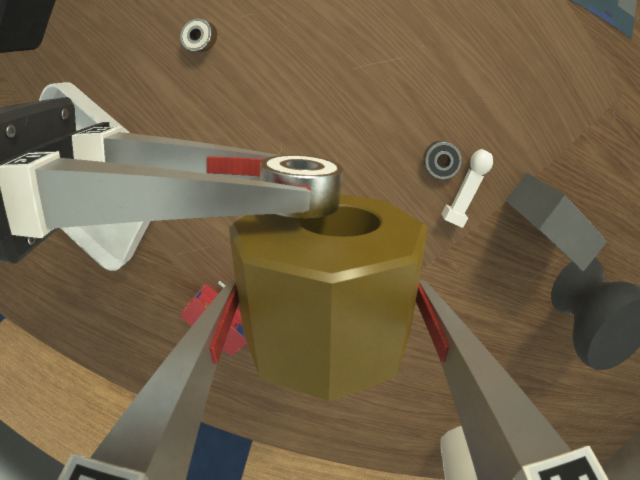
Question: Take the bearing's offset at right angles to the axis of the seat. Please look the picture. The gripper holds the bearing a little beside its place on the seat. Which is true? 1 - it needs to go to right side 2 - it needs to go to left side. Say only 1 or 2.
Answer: 1

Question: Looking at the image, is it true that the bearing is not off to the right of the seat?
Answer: Yes

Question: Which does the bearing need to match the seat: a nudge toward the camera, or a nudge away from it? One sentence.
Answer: It needs a nudge toward the camera.

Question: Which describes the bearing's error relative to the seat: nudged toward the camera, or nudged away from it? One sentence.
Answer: It's nudged away from the camera.

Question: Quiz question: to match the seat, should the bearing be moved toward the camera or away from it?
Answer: Toward it

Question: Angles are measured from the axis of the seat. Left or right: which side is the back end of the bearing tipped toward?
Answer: Right

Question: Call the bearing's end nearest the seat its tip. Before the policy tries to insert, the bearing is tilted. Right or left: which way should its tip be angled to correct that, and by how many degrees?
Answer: Right, 5 degrees
